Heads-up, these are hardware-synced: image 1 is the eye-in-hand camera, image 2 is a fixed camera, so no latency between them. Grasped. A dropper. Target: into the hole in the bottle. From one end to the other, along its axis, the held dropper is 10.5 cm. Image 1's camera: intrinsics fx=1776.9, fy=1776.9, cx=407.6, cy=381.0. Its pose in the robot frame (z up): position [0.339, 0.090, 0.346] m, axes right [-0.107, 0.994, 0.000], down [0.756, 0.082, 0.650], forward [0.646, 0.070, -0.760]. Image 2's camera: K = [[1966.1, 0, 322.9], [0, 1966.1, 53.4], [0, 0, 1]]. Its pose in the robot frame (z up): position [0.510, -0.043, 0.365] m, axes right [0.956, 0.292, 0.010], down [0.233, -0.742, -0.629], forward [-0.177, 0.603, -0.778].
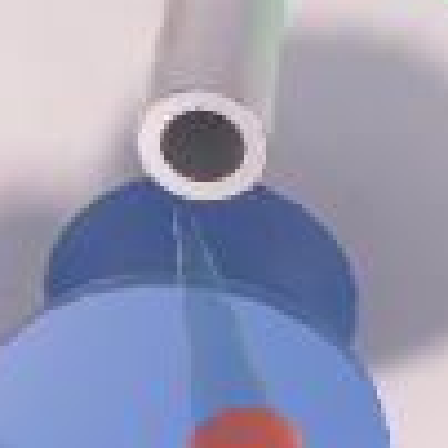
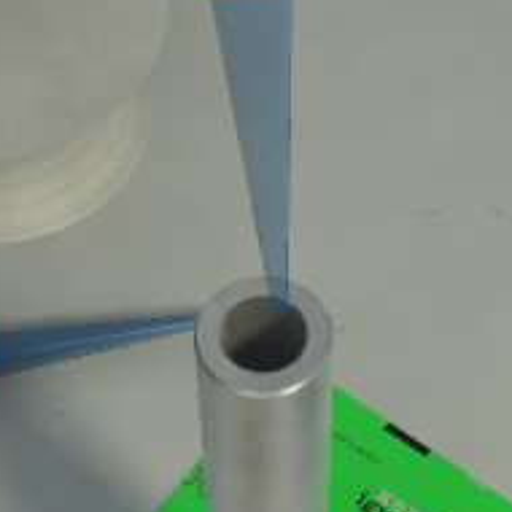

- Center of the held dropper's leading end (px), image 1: x=181, y=210
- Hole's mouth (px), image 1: x=202, y=146
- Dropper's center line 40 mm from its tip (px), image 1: x=225, y=384
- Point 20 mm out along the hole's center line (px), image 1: x=188, y=237
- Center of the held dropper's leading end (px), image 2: x=279, y=305
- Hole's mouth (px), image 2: x=263, y=334
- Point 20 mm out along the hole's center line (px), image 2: x=261, y=246
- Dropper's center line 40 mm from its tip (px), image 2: x=255, y=41
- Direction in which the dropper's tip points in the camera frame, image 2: [0.05, 0.79, 0.61]
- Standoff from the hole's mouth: 10.6 mm
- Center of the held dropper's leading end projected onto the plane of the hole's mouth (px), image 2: x=280, y=350
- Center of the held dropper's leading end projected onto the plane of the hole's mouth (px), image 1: x=189, y=163
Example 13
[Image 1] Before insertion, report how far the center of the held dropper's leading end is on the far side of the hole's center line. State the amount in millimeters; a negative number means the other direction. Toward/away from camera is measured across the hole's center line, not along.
2.9
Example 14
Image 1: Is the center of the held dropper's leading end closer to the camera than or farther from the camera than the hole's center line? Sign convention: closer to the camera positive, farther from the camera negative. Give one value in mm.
-2.9
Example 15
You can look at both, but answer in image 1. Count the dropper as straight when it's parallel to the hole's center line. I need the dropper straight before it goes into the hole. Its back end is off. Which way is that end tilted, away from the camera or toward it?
Toward the camera.
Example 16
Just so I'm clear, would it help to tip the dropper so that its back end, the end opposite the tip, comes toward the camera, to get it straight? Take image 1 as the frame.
No
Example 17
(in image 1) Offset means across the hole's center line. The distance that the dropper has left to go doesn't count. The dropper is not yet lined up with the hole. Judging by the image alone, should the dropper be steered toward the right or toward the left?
Toward the right
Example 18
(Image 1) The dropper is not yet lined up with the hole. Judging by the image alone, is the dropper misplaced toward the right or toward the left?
Toward the left
